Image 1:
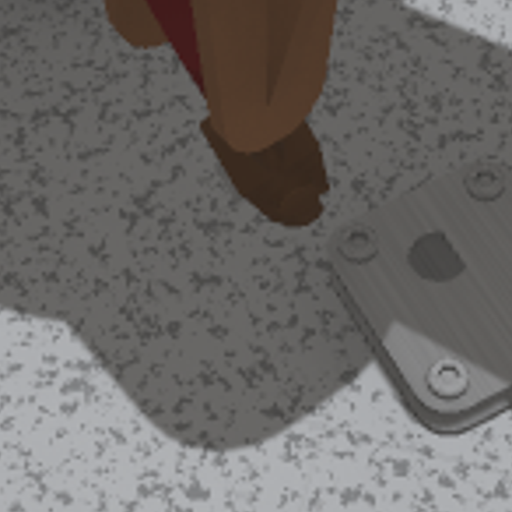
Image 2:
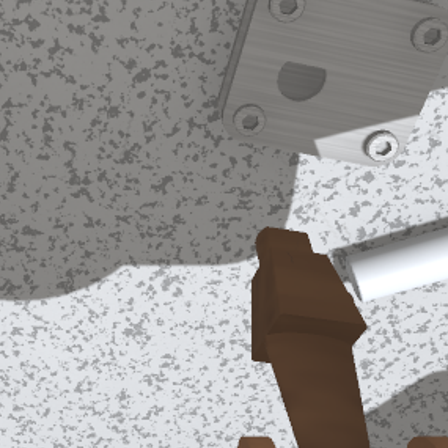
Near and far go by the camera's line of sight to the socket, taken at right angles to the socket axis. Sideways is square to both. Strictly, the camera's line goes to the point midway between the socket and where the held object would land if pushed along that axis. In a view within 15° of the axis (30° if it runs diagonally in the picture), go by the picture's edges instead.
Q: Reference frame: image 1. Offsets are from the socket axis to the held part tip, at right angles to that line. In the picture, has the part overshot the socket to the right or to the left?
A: It has overshot to the left.
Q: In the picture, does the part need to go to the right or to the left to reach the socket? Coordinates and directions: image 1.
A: It needs to go to the right.
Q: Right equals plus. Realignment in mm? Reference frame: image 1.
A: 21 mm
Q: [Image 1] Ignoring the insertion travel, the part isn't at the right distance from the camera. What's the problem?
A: It's too close to the camera.
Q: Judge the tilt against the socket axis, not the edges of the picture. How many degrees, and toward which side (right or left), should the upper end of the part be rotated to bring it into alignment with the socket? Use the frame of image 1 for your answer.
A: 11° to the right
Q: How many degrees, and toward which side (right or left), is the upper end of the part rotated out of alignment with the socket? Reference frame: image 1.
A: 11° to the left
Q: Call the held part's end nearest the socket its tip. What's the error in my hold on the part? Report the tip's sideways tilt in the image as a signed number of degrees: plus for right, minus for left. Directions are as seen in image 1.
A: 11°
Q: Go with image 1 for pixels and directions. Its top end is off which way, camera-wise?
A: Toward the camera.
